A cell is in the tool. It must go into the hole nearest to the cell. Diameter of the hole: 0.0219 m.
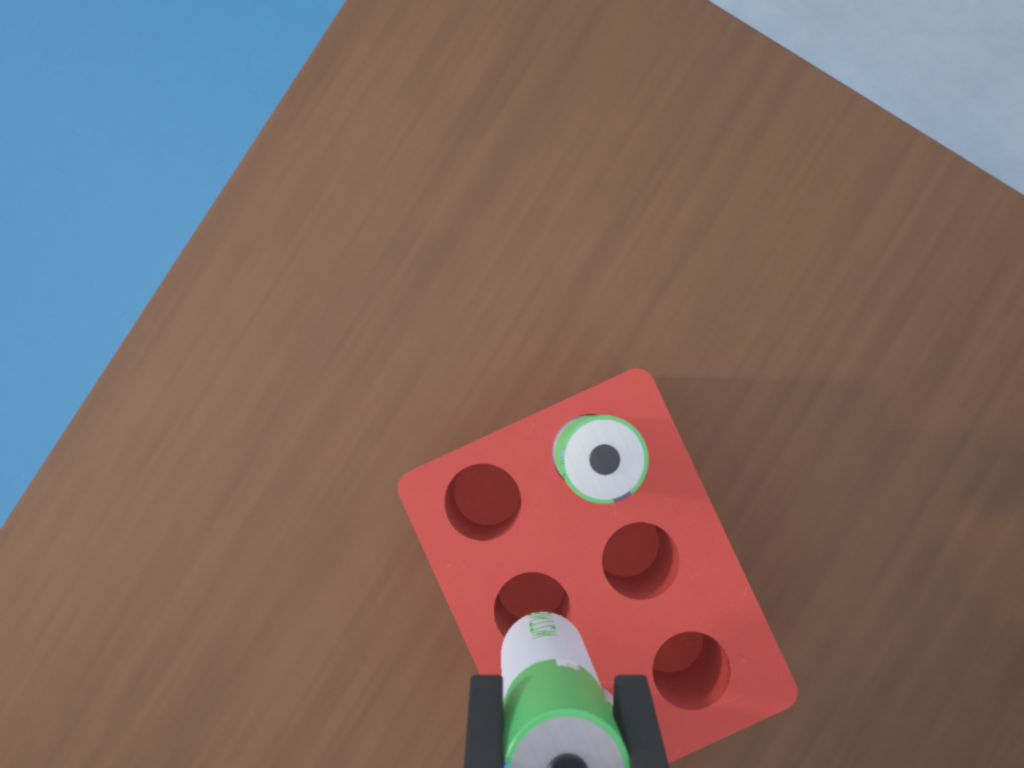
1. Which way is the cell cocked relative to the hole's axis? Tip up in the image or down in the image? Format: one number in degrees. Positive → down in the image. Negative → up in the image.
1
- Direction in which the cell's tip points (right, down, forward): [-0.02, 0.05, 1.00]
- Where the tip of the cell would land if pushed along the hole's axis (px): [540, 628]

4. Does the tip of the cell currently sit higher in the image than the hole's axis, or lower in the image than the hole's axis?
Lower
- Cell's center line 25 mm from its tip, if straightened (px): [546, 687]
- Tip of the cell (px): [543, 653]

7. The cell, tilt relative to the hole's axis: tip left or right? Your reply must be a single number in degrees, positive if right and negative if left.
-2
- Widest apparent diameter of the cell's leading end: 84 px
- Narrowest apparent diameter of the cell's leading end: 82 px
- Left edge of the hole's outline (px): [493, 610]
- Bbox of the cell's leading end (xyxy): [501, 611, 584, 695]

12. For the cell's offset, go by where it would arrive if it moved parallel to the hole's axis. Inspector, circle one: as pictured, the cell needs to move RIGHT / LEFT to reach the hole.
Left

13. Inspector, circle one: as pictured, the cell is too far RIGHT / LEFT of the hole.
Right
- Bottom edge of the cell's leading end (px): [543, 696]

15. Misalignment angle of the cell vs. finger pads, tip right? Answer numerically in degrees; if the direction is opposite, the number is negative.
-1
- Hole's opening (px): [532, 610]
